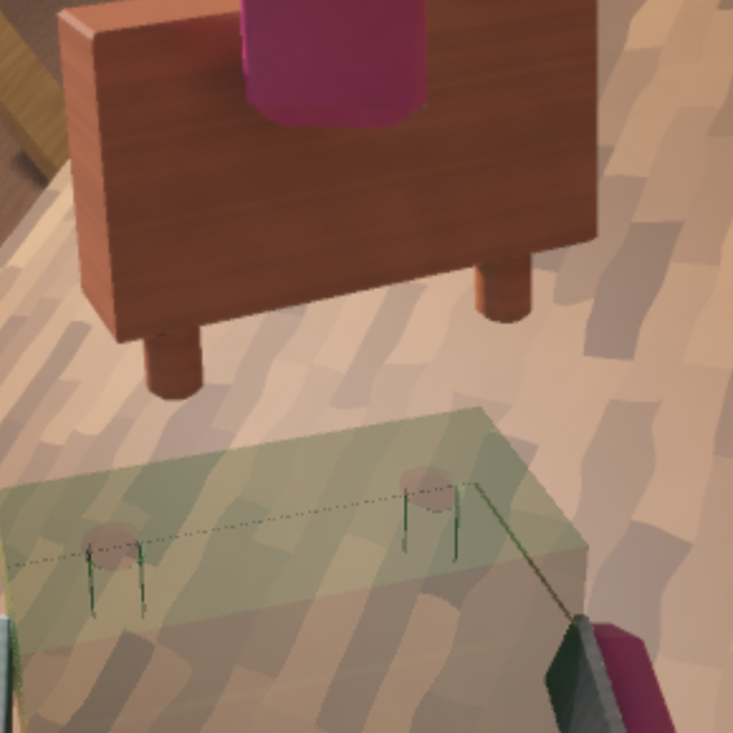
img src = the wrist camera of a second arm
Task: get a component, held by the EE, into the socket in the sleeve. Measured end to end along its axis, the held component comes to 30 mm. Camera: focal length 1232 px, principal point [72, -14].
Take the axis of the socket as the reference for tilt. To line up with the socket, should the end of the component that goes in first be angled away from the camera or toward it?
away
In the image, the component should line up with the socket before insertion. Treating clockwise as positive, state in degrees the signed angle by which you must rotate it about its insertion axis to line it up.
+7°
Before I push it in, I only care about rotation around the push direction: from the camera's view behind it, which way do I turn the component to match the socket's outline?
Clockwise
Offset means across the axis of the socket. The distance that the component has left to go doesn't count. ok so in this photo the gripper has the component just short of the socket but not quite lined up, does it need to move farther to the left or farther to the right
farther to the left
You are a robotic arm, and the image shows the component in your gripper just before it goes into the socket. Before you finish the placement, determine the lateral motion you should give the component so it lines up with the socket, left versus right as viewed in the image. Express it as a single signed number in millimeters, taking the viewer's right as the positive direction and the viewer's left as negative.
-6 mm
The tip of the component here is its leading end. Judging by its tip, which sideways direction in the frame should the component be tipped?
Left
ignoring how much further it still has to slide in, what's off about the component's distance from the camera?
it's too close
